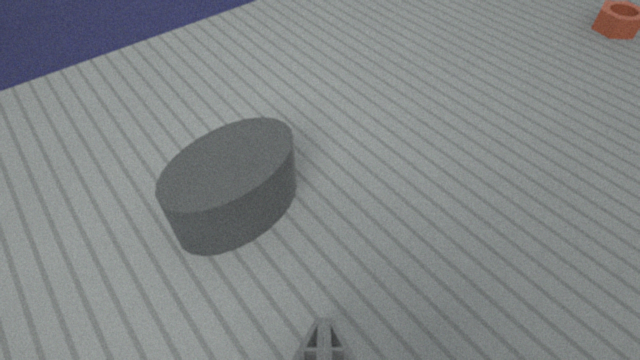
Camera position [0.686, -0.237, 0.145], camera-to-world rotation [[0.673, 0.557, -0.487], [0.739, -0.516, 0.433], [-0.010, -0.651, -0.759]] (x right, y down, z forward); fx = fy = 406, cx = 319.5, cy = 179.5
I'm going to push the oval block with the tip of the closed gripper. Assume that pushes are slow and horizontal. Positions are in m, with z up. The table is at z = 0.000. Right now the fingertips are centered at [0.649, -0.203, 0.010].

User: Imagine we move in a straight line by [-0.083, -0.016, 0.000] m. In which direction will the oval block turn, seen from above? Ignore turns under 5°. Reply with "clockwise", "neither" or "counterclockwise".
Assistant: clockwise

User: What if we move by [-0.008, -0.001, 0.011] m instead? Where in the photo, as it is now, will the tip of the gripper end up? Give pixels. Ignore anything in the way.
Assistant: [306, 300]

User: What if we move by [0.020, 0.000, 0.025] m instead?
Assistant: [375, 349]
